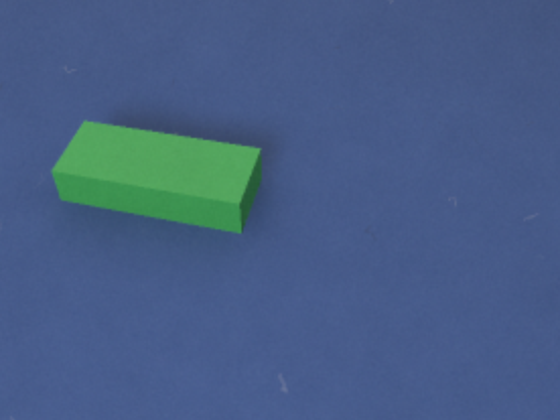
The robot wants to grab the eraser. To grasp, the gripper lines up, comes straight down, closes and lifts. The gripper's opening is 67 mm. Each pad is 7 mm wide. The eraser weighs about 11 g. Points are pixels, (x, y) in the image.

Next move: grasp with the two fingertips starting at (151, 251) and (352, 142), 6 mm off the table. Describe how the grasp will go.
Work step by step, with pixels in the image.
Way in: clear.
The fingers overlap it by 6 mm from their tips.
They meet a corner or a slope.
That's too steep for friction to hold.
Answer: It slips out as the fingers close.
